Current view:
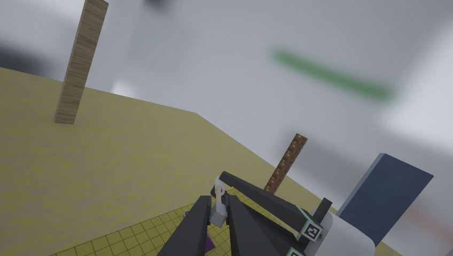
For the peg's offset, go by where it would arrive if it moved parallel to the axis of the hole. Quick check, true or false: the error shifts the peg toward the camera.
True

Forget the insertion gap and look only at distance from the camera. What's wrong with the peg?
Too close to the camera.
